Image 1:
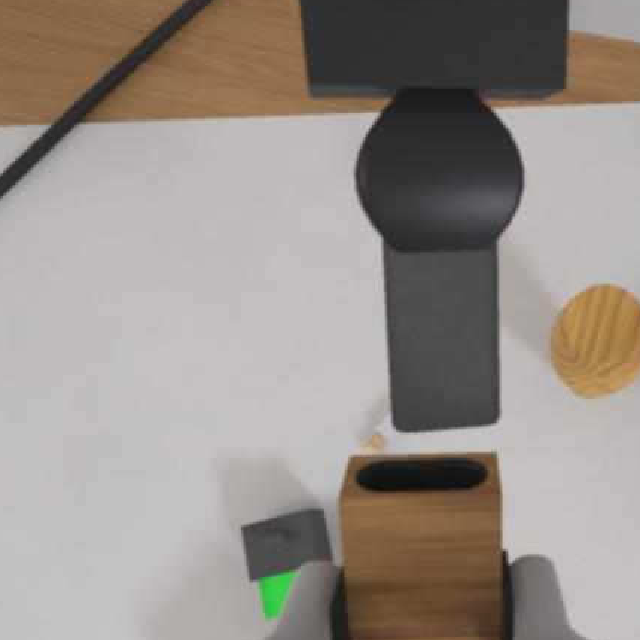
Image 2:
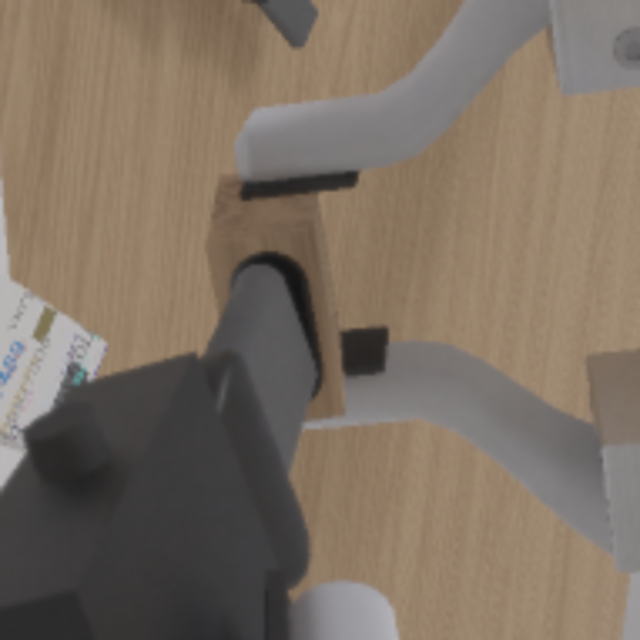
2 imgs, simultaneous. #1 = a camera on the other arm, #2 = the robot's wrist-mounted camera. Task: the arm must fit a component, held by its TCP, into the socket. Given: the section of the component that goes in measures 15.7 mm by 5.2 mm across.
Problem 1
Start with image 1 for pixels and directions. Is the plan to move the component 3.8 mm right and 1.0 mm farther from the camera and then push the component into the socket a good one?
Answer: Not yet. That move goes the wrong way. Tilt the component's tail end 8 degrees closer to the camera, pivoting on its tip. Turn it 10 degrees clockwise, as seen from its tail end. Move the component 3.8 mm left and 1.0 mm farther from the camera. Then push it straight in.

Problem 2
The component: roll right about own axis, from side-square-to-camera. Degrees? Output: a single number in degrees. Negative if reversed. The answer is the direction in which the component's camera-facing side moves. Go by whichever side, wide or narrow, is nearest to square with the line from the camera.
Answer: +9
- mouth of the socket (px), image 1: [422, 474]
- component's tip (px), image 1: [446, 424]
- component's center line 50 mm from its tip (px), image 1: [434, 47]
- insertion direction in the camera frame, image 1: [0.00, 0.93, 0.36]
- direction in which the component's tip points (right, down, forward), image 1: [0.02, 0.97, 0.24]
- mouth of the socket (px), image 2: [276, 332]
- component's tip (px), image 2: [277, 327]
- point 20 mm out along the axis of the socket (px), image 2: [274, 403]
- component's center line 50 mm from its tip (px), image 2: [188, 576]
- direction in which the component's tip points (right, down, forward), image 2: [0.15, -0.27, 0.95]
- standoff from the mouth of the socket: 8.7 mm
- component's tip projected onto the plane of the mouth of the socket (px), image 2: [278, 299]
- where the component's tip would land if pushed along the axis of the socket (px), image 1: [448, 477]

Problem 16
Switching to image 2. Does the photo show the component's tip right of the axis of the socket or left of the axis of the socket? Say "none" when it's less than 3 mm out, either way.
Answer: none
